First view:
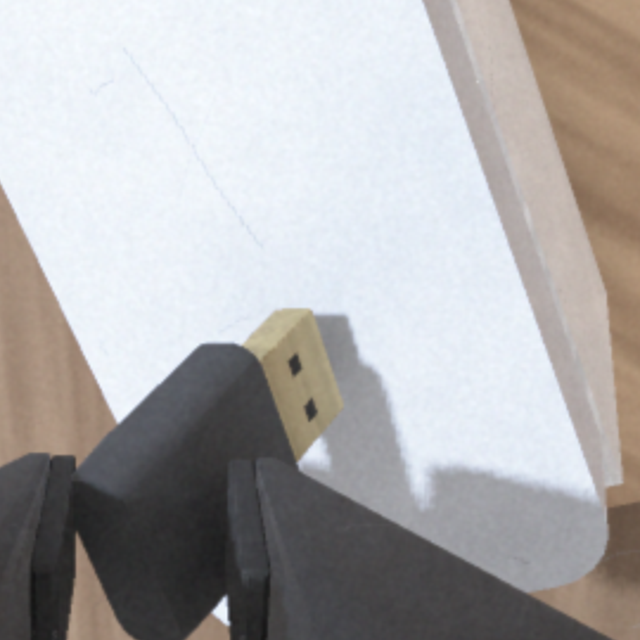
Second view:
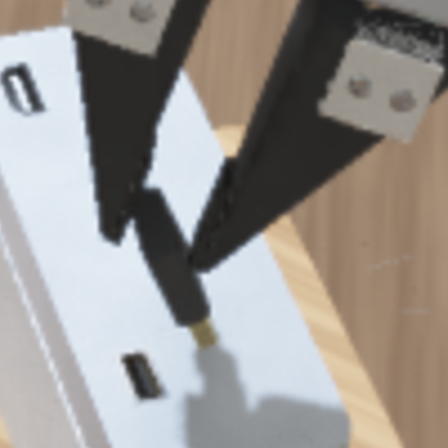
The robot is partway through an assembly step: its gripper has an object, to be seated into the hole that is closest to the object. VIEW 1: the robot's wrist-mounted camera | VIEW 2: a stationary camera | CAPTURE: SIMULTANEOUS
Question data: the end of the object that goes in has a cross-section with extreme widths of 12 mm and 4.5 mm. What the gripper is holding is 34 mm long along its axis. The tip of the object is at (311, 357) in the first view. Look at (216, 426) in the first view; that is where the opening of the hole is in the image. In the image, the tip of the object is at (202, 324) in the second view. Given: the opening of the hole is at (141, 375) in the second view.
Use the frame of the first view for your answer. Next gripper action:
Tilt the object's back end 14° right and 15° toward the camera, pivoting on its tip. Twist it 5° counterclockwise, as seen from its back end. Move the object 6.5 mm left and 14.8 mm away from the camera. Then slide it straight in.
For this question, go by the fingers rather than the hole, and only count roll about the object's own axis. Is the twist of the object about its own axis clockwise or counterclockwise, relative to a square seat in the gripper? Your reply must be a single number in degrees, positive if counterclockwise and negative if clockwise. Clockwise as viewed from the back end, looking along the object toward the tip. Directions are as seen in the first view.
25
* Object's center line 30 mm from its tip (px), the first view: (149, 536)
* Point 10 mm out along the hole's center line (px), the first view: (194, 472)
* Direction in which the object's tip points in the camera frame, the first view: [0.56, -0.52, 0.64]
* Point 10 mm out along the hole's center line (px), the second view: (143, 341)
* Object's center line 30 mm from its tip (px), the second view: (158, 236)
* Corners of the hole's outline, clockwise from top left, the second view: (119, 355), (144, 350), (163, 396), (138, 401)
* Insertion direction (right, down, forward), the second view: [-0.06, 0.65, 0.76]
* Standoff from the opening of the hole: 4.1 mm
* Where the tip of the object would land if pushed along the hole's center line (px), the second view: (201, 338)
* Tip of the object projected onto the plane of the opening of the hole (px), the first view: (317, 340)
